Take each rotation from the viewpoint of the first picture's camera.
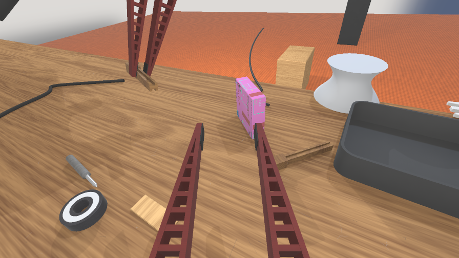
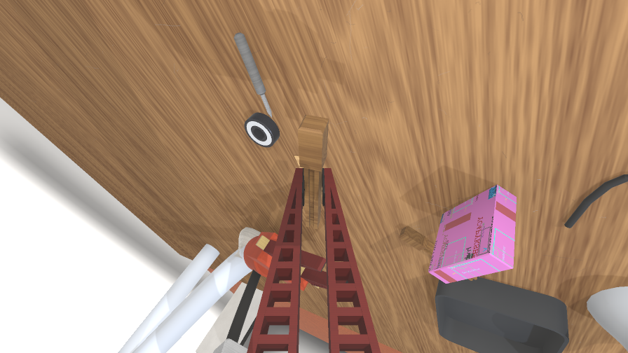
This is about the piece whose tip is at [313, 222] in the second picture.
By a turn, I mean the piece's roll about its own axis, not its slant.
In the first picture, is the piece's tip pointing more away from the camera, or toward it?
Toward

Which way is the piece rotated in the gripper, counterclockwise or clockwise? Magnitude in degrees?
16 deg counterclockwise

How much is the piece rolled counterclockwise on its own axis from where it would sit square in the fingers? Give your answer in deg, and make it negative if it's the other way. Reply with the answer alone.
16
